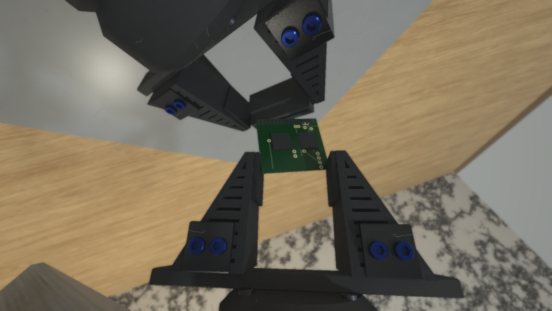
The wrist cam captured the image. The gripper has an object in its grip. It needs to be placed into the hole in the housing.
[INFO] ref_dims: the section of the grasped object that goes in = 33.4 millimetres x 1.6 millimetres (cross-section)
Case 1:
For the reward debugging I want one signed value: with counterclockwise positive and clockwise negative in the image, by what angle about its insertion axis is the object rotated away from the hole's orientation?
-41°
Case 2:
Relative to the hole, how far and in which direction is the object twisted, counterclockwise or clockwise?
It's twisted 41° clockwise.
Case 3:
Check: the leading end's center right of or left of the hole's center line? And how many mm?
Right, 3.3 mm
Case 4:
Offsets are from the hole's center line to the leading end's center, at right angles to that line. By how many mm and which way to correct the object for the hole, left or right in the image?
3.3 mm left
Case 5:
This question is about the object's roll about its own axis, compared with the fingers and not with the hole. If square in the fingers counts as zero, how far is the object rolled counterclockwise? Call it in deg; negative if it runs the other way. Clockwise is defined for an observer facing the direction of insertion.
-14
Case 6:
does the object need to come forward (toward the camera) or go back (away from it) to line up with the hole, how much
back, 5.9 mm
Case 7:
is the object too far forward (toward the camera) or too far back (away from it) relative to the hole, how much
too far forward, 5.9 mm
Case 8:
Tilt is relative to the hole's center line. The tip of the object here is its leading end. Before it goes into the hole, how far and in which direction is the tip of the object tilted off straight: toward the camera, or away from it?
5° away from the camera
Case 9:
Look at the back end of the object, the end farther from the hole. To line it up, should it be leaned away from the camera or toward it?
Away
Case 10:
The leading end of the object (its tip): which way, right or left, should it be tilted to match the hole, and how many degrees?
Right, 9°
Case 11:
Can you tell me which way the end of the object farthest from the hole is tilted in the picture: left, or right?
Right
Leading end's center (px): (286, 119)
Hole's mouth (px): (280, 119)
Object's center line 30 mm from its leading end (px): (296, 169)
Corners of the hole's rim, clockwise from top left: (255, 126), (307, 109), (308, 111), (257, 127)
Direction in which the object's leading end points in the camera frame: [-0.13, -0.88, 0.46]
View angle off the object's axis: 53°
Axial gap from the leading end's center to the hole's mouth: 3.8 mm
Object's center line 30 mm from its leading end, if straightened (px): (286, 172)
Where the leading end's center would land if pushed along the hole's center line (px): (286, 113)
